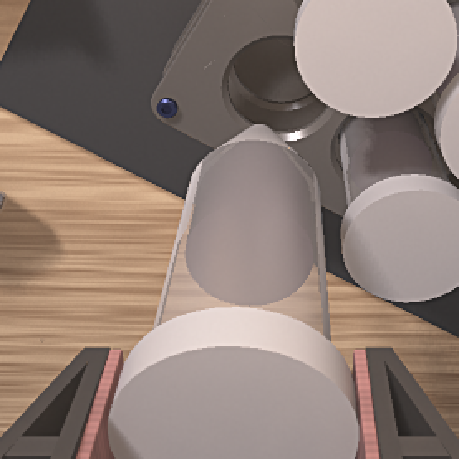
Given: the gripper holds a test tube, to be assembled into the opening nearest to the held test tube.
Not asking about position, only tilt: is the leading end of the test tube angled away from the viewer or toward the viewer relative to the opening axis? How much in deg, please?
0°
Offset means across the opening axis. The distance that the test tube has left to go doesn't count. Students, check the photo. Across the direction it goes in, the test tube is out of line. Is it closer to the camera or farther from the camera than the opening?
Closer
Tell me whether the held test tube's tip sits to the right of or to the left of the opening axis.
Left
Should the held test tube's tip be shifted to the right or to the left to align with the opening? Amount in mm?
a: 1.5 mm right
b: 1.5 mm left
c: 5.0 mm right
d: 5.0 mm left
c
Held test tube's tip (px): (259, 136)
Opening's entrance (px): (280, 90)
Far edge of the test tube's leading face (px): (259, 148)
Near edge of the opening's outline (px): (283, 41)
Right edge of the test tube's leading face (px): (273, 137)
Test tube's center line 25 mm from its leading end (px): (254, 196)
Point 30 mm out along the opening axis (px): (279, 144)
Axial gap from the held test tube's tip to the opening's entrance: 28.5 mm
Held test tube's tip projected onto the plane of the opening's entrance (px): (263, 86)
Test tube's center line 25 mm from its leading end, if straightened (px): (254, 196)
